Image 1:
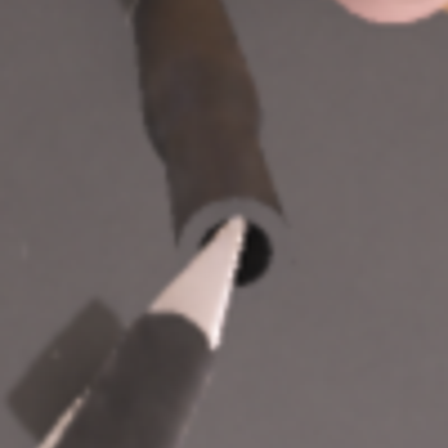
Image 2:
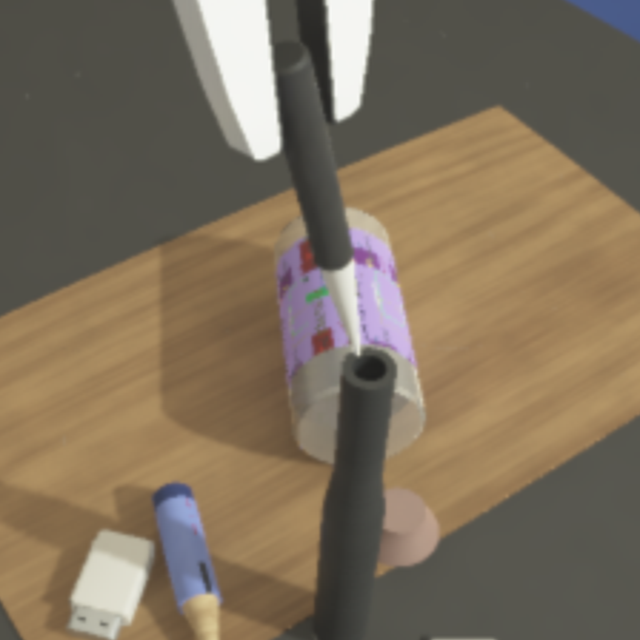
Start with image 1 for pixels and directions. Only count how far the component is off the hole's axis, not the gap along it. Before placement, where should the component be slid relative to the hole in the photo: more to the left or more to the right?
It should be slid more to the left.
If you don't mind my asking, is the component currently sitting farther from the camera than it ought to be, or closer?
closer
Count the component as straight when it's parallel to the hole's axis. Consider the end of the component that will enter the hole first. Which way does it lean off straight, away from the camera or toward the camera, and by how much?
Away from the camera, 5°
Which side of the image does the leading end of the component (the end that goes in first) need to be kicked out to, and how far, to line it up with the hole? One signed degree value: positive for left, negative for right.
14°
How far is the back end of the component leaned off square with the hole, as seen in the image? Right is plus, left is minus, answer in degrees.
-14°
